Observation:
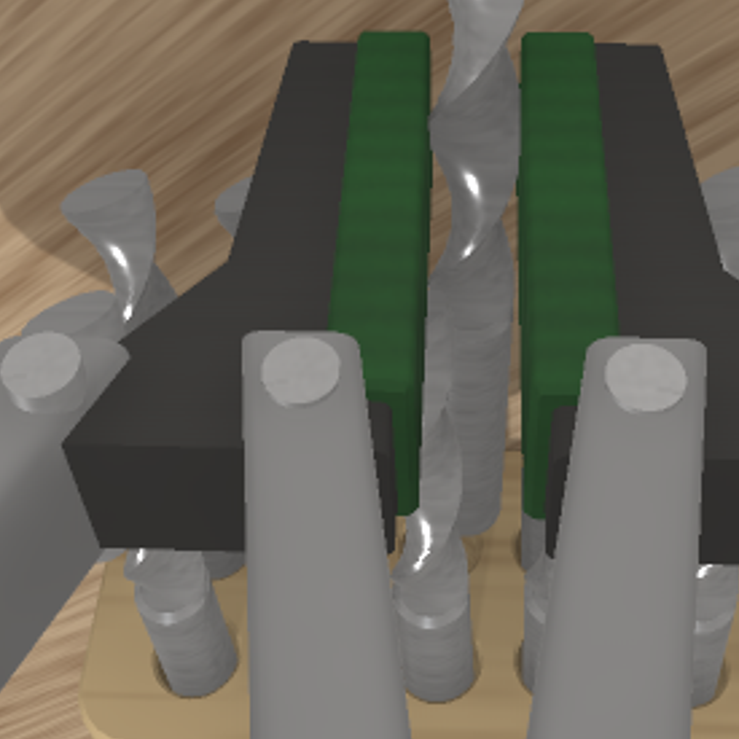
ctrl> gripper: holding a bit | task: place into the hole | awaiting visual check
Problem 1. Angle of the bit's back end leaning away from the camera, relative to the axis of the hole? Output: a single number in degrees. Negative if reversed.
-1
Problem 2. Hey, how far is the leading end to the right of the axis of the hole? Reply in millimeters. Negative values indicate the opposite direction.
3.0
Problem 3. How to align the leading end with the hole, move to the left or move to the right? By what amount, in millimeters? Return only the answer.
3.0 mm left
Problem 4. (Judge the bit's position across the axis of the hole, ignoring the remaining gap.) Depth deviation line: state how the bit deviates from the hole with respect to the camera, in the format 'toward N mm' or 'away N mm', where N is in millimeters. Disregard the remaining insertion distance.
toward 1.9 mm
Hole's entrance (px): (440, 543)
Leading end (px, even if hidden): (465, 506)
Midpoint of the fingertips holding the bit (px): (475, 100)
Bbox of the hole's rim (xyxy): [401, 508, 478, 580]
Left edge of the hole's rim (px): (401, 546)
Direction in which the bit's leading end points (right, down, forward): [0.02, 0.72, 0.70]
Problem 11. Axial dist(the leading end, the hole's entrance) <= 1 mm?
No
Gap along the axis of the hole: 11.2 mm
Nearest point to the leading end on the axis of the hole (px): (436, 492)
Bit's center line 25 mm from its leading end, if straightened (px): (457, 369)
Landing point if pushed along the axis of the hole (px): (467, 557)
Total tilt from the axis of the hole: 2 degrees
